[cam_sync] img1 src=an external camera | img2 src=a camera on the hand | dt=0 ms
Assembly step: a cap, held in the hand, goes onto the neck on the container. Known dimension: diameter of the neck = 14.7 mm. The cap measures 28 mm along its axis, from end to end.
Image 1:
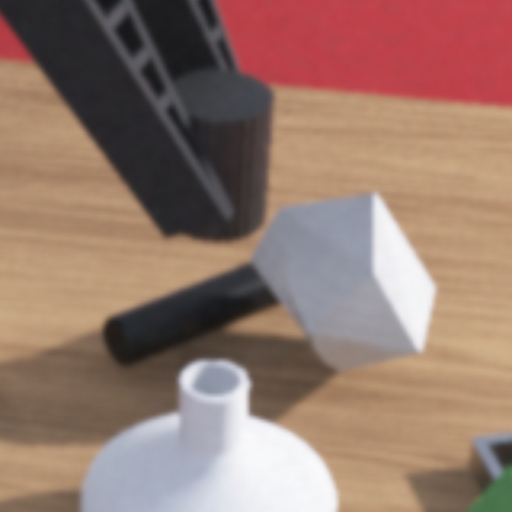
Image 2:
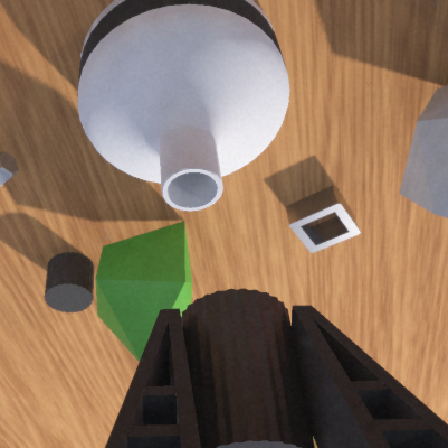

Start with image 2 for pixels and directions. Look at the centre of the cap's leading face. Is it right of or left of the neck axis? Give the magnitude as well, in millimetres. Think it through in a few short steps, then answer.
Leading end at [233, 320], neck at [192, 190]
Gap along the axis ≈ 38.6 mm
Pushed straight on, it lands at [213, 181]
Its miss has a component of 22.5 px right
Scale that way ≈ 4.24 px/mm
Offset = 22.5 / 4.24 = 5.3 mm
Final answer: Right, 5.3 mm

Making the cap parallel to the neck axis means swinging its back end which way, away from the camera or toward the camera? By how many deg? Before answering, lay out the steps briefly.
If it were straight, the cap would be seen about 57° from end-on
It's seen about 57° from end-on
Its back end leans 57 - 57 = 0°
Final answer: 0 degrees

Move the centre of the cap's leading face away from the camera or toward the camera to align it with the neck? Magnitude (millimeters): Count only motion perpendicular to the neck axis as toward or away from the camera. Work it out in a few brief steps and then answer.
Image 2: leading end at [233, 320], neck at [192, 190]
Image 1: leading end at [215, 214], neck at [213, 380]
Let g be the gap along the axis, d the offset away from image 2's camera, and s the offset to the right in image 2
s ≈ 5.3 mm
In image 2 it looks 25.8 mm out along the axis: 0.71 g + 0.7 d - 0.02 s = 25.8
In image 1 it looks -1.2 mm across the axis (right is positive): 0.98 d + 0.17 s = -1.2
Solving: g = 38.6 mm, d = -2.1 mm
Final answer: Away, 2.1 mm
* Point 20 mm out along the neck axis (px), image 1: [217, 304]
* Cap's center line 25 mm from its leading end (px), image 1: [220, 108]
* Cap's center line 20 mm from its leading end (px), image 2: [246, 420]
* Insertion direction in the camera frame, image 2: [-0.01, -0.70, 0.72]
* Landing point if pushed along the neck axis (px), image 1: [209, 364]
